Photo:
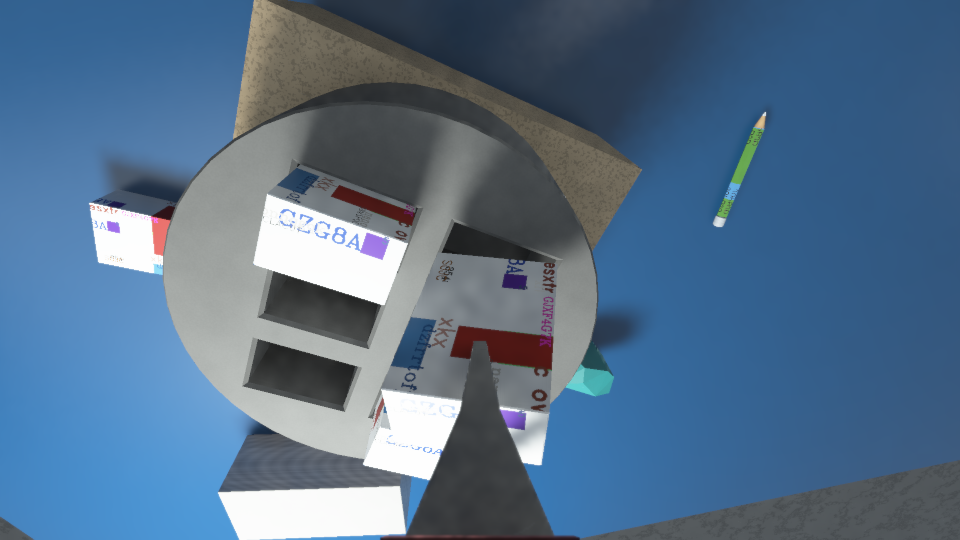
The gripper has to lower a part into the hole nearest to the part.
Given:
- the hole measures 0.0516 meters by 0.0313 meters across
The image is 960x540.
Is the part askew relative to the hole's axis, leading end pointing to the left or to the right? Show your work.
Leading end at (496,284)
30 mm back along its center line: (485,334)
If it were straight, that would be at (502,325)
The difference has a component of 18.5 px to the left
At about 2.62 px/mm, that's 18.5 / 2.62 = 7.1 mm
Its tail end leans asin(7.1 / 30) = 14° that way, so its leading end points to the right
Answer: right
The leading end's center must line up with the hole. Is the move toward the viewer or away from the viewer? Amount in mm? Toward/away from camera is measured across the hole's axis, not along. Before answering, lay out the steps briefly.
Leading end at (496,284), hole at (493,271)
Gap along the axis ≈ 14.7 mm
Pushed straight in, it lands at (493,268)
Its miss has a component of 2.7 px toward the viewer
Scale that way ≈ 1.85 px/mm
Offset = 2.7 / 1.85 = 1.5 mm
Answer: away, 1.5 mm
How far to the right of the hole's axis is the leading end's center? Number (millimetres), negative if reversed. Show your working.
Leading end at (496,284), hole at (493,271)
Gap along the axis ≈ 14.7 mm
Pushed straight in, it lands at (493,268)
Its miss has a component of 0.6 px to the right
Scale that way ≈ 2.13 px/mm
Offset = 0.6 / 2.13 = 0.3 mm
Answer: 0.3
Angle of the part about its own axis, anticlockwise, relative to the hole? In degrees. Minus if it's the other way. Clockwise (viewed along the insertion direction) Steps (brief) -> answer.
Across its leading end, its midline runs from (441,278) to (553,290)
Matched to the hole, that would run from (444,262) to (546,306)
So it's rolled about 23° anticlockwise
Answer: 23
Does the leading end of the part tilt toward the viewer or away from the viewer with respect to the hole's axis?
toward
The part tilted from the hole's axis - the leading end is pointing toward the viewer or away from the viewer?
toward
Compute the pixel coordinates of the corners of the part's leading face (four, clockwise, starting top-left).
(439,252), (556,263), (549,314), (443,302)
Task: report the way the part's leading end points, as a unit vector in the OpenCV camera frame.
[0.17, -0.62, 0.77]
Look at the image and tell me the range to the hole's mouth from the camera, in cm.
20.3 cm
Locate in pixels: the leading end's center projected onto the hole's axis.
(496,287)
